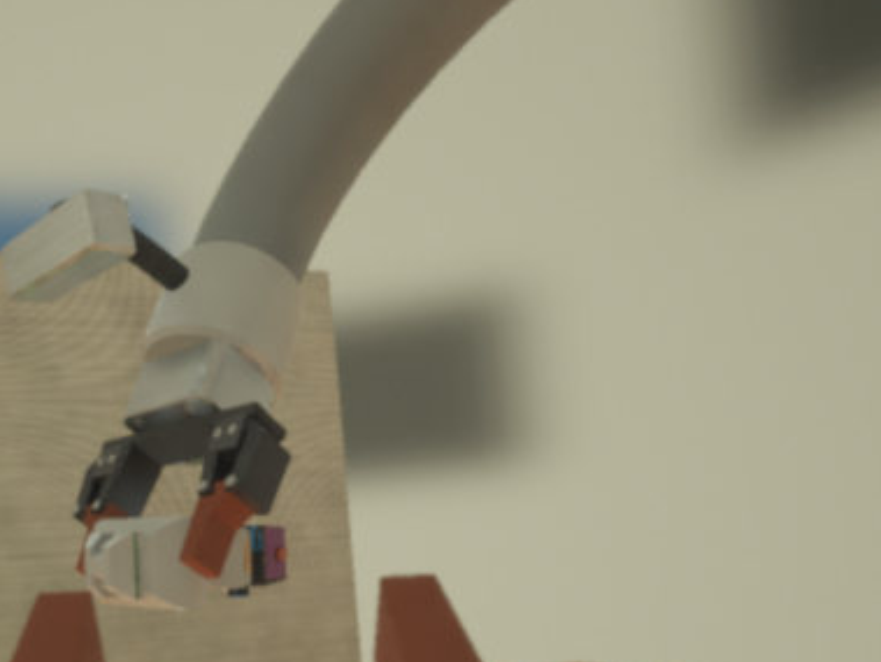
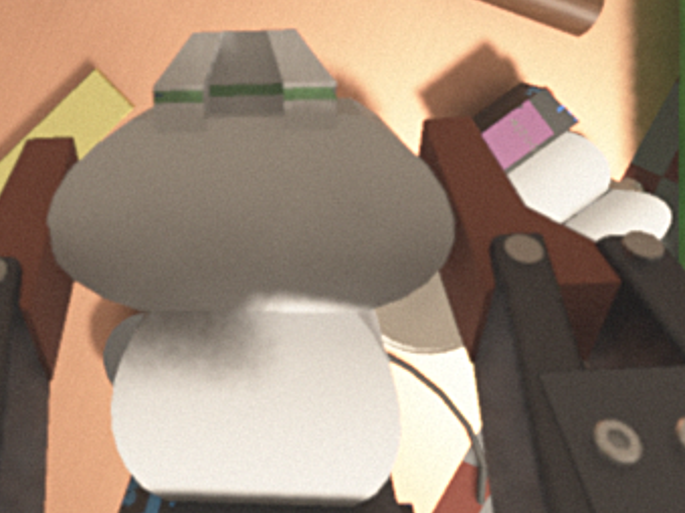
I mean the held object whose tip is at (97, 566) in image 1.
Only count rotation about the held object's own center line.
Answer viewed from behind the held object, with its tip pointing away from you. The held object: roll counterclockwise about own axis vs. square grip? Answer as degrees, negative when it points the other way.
4

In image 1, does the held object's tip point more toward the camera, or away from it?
Toward

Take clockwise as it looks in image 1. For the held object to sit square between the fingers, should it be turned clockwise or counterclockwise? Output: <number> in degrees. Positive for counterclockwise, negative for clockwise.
4

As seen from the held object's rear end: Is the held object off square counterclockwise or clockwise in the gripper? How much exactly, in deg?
Counterclockwise, 4°

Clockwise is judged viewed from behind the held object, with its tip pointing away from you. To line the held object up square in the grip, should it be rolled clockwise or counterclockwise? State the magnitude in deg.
Clockwise, 4°
